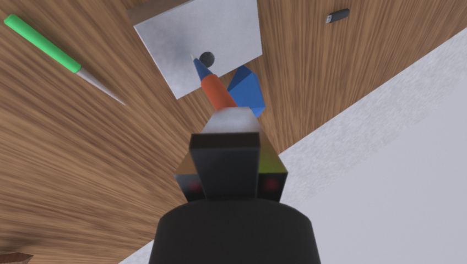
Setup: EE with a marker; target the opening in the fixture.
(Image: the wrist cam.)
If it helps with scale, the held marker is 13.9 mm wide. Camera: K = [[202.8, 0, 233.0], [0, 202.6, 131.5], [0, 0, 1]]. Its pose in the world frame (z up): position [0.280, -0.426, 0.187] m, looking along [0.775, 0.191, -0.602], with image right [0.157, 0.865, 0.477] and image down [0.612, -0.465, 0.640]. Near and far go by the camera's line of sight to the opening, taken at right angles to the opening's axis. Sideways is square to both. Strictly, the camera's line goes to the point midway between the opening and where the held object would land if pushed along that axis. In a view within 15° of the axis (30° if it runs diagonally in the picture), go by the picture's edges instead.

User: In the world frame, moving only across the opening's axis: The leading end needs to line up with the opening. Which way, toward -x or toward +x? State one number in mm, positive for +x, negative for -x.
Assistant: 11

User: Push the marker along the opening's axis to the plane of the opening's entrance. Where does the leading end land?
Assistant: x=190, y=53

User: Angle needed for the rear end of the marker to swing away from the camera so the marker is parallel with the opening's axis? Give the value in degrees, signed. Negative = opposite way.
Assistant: -15

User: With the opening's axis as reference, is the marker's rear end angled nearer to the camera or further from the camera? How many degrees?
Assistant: further, 15°

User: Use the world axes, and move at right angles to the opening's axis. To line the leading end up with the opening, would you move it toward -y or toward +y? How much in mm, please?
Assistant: +y, 11 mm

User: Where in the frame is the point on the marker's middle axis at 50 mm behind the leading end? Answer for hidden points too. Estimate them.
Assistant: x=222, y=101

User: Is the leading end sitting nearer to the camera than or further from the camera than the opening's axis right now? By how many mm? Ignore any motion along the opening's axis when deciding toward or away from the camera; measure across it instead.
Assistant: nearer, 15 mm

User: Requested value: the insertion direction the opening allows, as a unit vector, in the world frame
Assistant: [0.00, 0.00, -1.00]

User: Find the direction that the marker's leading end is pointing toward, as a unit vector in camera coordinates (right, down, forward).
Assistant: [-0.50, -0.79, 0.36]

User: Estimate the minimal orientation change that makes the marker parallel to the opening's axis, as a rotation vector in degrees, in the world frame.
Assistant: [0, -16, 0]

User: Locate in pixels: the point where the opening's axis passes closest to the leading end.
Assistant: x=207, y=61

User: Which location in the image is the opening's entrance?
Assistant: x=206, y=60

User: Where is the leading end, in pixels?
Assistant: x=191, y=54

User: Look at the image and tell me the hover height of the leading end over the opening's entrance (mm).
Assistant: 2 mm
